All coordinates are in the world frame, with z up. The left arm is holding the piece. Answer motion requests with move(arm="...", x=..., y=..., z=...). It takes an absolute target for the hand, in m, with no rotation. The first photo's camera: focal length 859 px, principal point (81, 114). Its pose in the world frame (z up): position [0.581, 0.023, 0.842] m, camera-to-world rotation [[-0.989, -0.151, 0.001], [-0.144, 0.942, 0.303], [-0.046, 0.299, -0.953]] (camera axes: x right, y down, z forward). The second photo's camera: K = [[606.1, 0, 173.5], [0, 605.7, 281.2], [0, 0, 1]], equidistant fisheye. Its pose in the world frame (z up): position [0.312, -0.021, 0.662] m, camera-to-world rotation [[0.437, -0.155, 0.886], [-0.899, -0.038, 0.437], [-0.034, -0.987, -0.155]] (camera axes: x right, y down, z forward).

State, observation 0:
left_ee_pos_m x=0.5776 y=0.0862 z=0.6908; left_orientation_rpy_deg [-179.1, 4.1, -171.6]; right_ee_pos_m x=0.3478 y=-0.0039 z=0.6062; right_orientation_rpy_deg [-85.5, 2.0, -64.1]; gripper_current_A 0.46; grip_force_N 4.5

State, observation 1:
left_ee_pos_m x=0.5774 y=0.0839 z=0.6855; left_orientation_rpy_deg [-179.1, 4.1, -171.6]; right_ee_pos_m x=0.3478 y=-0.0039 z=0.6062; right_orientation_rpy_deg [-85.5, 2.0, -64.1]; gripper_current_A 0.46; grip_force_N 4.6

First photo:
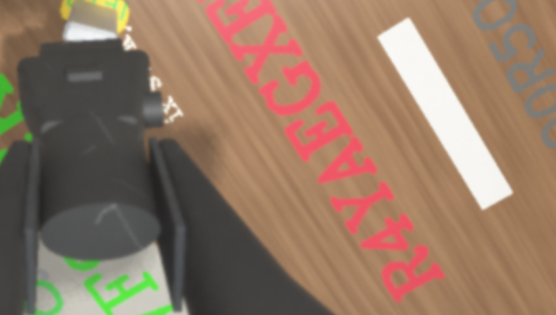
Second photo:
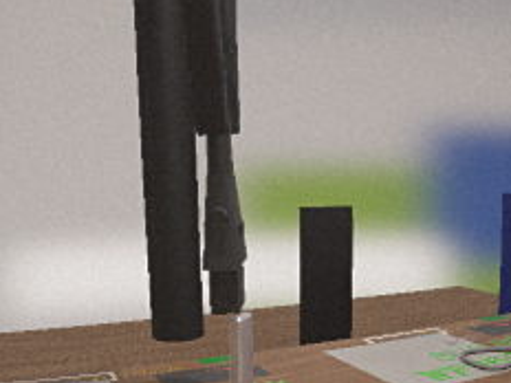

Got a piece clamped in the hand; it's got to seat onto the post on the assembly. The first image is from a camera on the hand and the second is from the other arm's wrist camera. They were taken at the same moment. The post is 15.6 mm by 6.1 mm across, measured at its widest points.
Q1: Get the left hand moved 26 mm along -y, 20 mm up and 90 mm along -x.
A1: move(arm="left", x=0.4874, y=0.0579, z=0.7055)
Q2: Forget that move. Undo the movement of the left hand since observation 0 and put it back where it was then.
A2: move(arm="left", x=0.5776, y=0.0862, z=0.6908)
